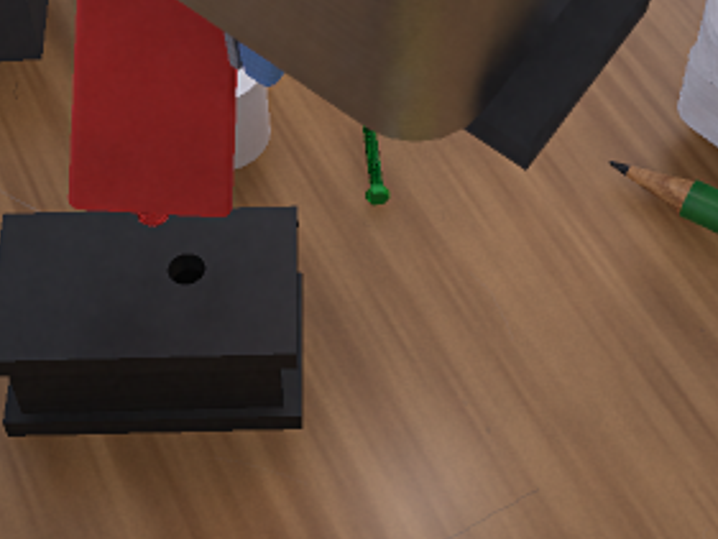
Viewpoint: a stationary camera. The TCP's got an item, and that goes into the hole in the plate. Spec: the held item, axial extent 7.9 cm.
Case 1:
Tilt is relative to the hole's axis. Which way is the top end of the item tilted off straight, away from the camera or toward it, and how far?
Toward the camera, 8 degrees
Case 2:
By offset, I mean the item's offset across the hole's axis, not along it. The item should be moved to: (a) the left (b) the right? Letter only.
b
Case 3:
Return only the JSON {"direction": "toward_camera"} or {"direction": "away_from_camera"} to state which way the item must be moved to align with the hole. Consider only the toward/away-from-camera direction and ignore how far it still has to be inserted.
{"direction": "toward_camera"}
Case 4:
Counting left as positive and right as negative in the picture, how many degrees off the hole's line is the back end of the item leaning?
-7°
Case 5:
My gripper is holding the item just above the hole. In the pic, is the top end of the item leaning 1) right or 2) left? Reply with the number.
1
